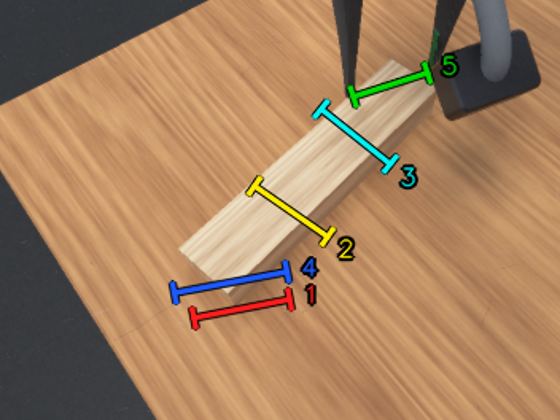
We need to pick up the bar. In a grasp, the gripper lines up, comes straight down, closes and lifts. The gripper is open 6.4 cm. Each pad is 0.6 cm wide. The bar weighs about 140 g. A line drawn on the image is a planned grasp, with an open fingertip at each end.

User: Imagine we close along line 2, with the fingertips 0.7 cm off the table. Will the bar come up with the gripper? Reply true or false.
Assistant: true
